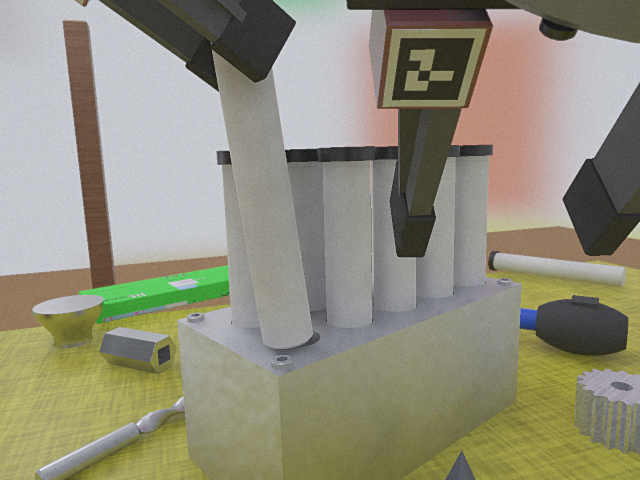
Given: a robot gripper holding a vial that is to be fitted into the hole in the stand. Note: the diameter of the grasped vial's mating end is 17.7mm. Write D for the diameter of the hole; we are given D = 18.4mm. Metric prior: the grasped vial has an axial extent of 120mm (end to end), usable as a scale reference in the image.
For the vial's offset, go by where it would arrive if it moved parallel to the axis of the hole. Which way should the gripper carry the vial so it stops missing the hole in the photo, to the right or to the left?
It should carry it to the right.

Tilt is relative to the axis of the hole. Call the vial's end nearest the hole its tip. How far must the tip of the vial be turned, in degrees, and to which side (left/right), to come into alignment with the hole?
6.5 degrees, left

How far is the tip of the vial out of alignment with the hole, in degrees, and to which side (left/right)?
6.5 degrees, right

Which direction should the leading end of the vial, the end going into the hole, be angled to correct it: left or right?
left

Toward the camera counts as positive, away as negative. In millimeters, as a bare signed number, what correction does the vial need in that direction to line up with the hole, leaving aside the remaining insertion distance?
-3.8

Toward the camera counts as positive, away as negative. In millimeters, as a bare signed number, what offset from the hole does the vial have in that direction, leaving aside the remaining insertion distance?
3.8
